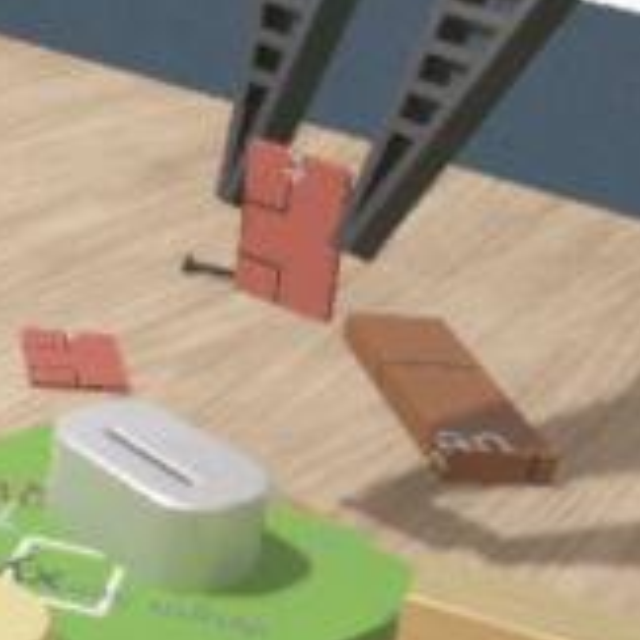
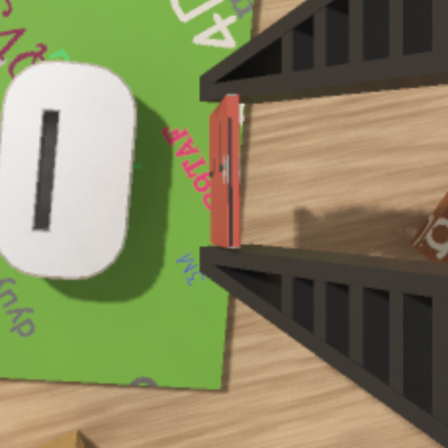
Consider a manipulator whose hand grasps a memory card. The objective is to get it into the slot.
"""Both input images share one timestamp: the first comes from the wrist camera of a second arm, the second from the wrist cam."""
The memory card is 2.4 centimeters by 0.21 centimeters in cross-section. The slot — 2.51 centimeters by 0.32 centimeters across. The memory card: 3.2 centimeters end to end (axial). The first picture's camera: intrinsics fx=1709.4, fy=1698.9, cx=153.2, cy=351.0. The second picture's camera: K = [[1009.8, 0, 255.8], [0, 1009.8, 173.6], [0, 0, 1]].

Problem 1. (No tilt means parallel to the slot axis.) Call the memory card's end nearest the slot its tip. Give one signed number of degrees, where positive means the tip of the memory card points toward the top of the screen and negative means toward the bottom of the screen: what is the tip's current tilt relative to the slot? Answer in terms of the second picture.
-3

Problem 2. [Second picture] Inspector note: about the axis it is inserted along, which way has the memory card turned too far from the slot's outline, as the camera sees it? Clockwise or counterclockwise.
counterclockwise

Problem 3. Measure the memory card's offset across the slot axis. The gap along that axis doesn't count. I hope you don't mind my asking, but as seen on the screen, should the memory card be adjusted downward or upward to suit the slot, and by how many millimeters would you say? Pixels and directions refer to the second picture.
Upward, 1.7 mm

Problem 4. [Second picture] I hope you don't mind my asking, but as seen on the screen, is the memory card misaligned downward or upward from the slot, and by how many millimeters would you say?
Downward, 1.7 mm

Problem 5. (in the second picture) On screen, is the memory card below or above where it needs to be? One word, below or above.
below

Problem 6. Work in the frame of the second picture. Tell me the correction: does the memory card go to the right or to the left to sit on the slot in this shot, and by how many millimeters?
To the left, 32.6 millimeters

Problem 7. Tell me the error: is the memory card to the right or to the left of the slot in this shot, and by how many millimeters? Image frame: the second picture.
To the right, 32.6 millimeters
